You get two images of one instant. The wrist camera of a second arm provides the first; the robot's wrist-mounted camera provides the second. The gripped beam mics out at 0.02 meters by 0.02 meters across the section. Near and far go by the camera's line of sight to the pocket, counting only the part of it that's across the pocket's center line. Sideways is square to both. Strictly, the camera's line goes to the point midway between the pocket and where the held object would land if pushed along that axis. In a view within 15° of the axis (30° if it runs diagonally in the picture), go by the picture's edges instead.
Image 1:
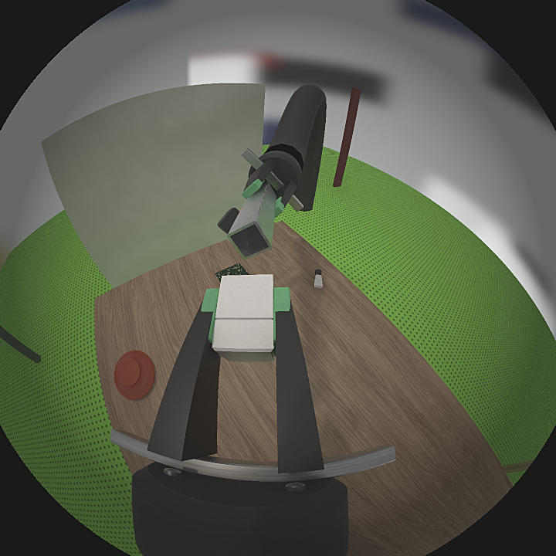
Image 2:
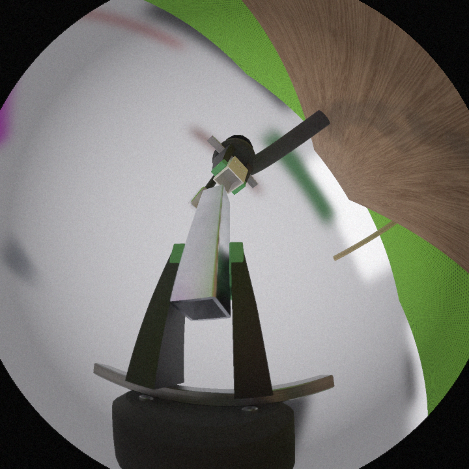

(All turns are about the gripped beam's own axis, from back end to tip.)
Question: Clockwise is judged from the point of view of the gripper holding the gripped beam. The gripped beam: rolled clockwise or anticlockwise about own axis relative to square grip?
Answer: anticlockwise
